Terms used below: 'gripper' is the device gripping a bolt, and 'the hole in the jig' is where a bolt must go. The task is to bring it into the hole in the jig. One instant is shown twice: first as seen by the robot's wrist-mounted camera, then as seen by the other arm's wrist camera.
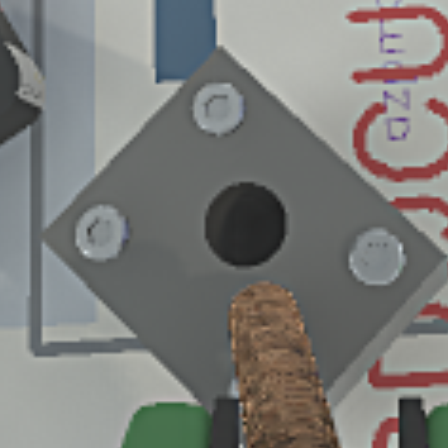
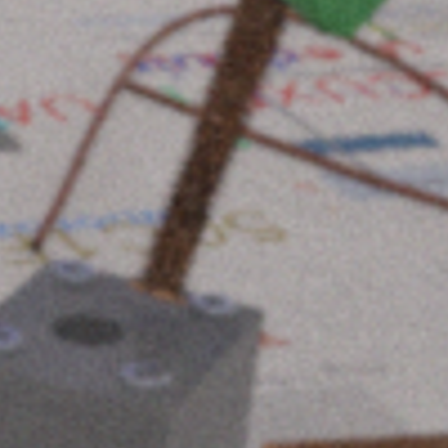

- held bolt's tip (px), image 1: (263, 316)
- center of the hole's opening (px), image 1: (245, 224)
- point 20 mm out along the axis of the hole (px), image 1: (213, 207)
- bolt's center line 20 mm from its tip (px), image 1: (280, 393)
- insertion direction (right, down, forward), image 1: [0.10, 0.28, 0.95]
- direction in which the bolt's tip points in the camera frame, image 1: [-0.13, -0.09, 0.99]
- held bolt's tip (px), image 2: (156, 295)
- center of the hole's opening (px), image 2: (87, 330)
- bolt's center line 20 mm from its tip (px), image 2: (212, 145)
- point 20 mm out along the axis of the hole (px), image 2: (104, 179)
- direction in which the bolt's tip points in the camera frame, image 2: [-0.33, 0.93, 0.17]
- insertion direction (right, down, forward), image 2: [-0.05, 0.87, 0.50]
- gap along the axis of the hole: 2.8 mm
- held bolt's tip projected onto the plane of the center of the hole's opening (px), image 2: (153, 316)
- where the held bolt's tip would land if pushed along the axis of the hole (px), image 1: (267, 316)

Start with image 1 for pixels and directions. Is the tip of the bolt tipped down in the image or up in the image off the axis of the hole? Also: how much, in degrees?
up, 21 deg

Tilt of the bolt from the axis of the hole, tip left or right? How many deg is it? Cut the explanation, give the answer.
left, 13 deg

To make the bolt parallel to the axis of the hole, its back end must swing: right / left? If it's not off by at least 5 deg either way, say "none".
left

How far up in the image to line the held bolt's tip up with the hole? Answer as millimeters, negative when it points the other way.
10.1

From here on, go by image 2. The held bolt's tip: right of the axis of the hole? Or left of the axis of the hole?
right

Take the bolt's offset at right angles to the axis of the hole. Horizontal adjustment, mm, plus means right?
-8.1 mm

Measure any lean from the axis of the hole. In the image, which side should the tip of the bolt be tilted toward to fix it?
Right

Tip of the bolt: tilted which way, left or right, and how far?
14° to the left

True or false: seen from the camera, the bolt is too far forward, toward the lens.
False

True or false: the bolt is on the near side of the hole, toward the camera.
False
